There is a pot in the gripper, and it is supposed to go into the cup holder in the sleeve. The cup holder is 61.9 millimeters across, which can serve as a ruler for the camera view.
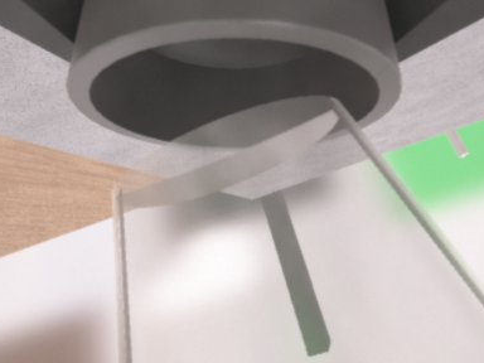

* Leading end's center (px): [233, 157]
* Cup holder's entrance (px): [234, 110]
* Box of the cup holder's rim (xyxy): [89, 38, 379, 147]
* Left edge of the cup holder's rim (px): [96, 110]
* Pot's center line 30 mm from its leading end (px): [290, 308]
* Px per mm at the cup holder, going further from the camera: 1.6
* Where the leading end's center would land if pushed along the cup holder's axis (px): [233, 115]

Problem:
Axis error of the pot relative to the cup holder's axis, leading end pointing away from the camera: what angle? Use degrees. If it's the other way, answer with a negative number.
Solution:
1

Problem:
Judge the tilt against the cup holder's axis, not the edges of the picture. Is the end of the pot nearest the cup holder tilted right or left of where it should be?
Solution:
left

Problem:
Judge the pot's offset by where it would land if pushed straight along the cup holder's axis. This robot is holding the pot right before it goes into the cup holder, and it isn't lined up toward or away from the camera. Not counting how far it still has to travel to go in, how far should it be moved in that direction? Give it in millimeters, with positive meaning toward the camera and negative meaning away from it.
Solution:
+3.4 mm
